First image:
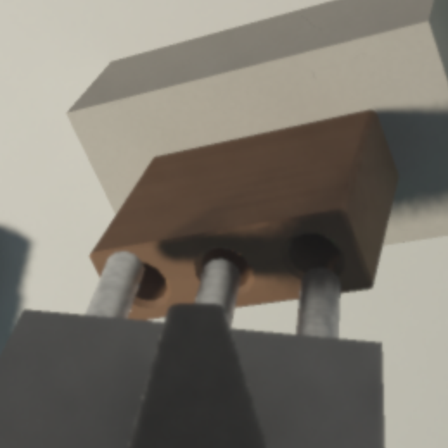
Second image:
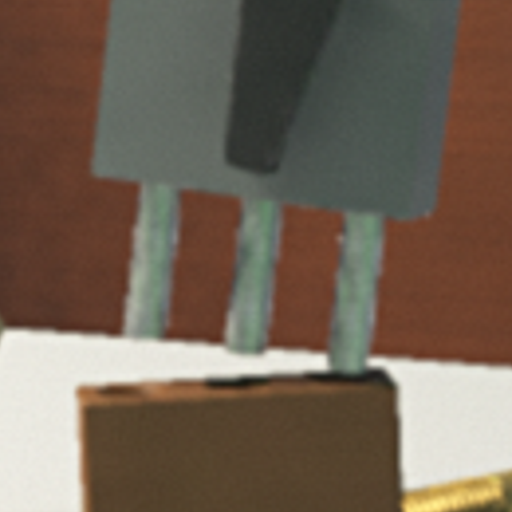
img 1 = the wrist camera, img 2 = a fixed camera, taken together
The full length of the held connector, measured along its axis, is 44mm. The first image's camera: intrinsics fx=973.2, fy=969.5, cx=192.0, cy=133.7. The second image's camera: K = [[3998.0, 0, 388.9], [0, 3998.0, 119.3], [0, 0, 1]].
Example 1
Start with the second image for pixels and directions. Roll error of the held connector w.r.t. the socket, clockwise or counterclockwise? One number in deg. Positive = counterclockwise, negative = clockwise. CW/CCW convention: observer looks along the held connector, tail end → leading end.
-22
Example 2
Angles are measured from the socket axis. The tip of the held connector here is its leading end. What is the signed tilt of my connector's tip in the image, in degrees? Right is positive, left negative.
-9°
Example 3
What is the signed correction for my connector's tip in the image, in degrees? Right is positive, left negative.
9°
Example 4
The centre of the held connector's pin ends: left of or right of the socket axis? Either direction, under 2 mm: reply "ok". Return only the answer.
ok
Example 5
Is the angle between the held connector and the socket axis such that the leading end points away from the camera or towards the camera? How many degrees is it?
1° towards
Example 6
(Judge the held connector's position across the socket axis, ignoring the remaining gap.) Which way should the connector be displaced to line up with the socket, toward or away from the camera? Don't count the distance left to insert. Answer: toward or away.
toward
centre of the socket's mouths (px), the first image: [224, 272]
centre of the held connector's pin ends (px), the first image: [221, 275]
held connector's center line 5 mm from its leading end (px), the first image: [216, 299]
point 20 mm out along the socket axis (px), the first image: [174, 381]
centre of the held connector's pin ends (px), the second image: [245, 353]
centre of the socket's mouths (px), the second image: [236, 383]
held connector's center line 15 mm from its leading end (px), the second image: [260, 222]
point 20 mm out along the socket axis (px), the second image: [229, 208]
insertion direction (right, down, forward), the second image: [0.04, 0.99, 0.11]
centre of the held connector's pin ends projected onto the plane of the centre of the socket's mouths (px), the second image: [246, 380]
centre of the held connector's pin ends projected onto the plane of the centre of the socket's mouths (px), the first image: [228, 260]
